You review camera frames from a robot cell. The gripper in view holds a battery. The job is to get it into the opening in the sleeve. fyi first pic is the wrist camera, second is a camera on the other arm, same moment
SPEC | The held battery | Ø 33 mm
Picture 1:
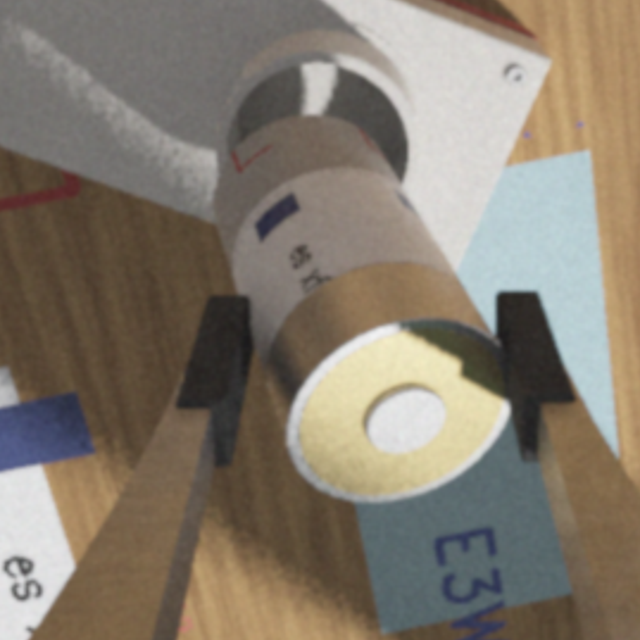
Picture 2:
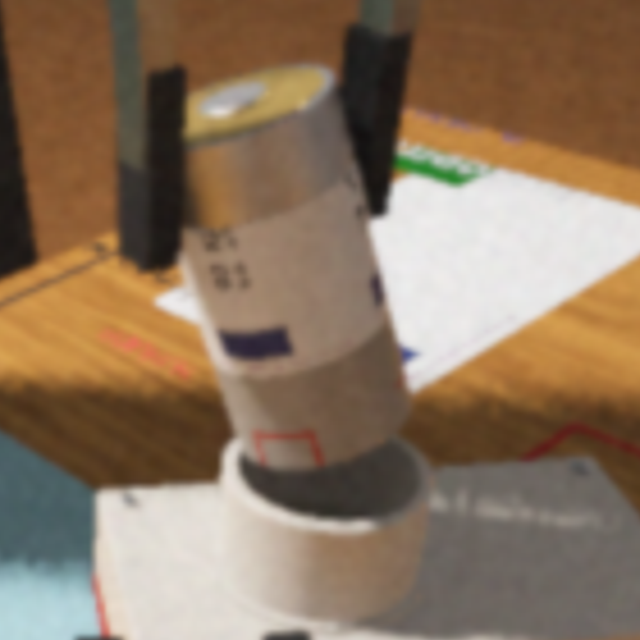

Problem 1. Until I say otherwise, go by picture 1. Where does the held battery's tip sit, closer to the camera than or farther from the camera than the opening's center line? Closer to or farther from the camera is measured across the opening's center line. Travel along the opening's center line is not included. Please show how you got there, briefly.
Picture 1: tip at [301, 194], opening at [318, 153]
Picture 2: tip at [325, 419], opening at [328, 468]
Let g be the gap along the axis, d the offset away from picture 1's camera, and s the offset to the right in picture 1
s ≈ -1.9 mm
In picture 1 it looks 7.8 mm out along the axis: 0.29 g + 0.96 d + 0.02 s = 7.8
In picture 2 it looks 9.0 mm out along the axis: 0.84 g + 0.45 d - 0.3 s = 9.0
Solving: g = 6.8 mm, d = 6.1 mm
So: farther
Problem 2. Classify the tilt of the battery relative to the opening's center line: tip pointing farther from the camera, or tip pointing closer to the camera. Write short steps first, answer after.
Tip at [301, 194]
50 mm back along its center line: [380, 365]
If it were straight, that would be at [283, 309]
The difference has a component of 52.0 px farther from the camera
At about 6.31 px/mm, that's 52.0 / 6.31 = 8.2 mm
Its tail end leans asin(8.2 / 50) = 9° that way, so its tip points closer to the camera
So: closer
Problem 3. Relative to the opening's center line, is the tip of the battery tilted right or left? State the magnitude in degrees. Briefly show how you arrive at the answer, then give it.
Tip at [301, 194]
50 mm back along its center line: [380, 365]
If it were straight, that would be at [283, 309]
The difference has a component of 105.8 px right
At about 6.97 px/mm, that's 105.8 / 6.97 = 15.2 mm
Its tail end leans asin(15.2 / 50) = 18° that way, so its tip points left
So: 18 degrees left
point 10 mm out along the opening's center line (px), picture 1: [316, 169]
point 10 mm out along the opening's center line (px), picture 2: [334, 422]
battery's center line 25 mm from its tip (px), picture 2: [291, 301]
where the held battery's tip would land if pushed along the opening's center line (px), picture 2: [321, 449]
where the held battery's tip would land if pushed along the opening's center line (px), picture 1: [303, 182]
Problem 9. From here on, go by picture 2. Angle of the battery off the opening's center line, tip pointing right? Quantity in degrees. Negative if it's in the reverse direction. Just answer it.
20
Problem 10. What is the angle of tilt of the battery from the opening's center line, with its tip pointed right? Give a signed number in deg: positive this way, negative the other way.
20
